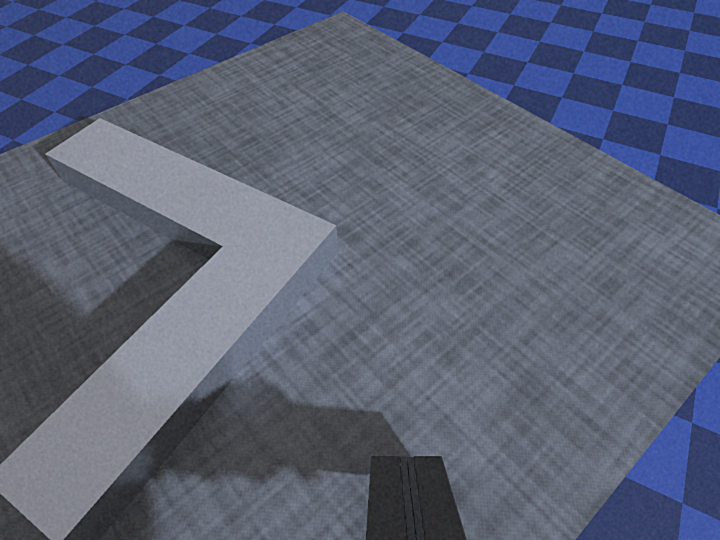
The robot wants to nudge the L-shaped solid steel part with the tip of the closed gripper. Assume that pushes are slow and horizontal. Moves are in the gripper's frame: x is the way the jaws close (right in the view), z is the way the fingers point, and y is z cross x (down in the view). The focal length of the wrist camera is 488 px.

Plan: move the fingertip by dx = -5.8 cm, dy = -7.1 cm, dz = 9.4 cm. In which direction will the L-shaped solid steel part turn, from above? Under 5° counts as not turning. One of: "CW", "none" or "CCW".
CCW
